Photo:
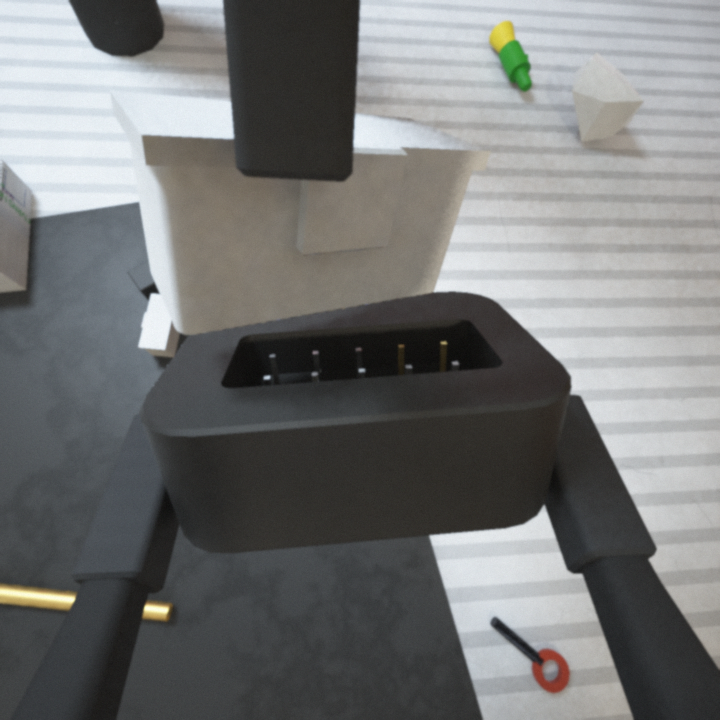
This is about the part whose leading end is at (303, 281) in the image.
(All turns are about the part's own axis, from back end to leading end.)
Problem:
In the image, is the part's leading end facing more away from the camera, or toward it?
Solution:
Away
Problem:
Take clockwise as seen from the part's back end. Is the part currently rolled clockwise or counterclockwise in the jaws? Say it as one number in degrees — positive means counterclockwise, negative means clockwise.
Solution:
29
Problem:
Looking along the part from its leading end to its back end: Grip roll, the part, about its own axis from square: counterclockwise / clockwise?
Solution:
Clockwise
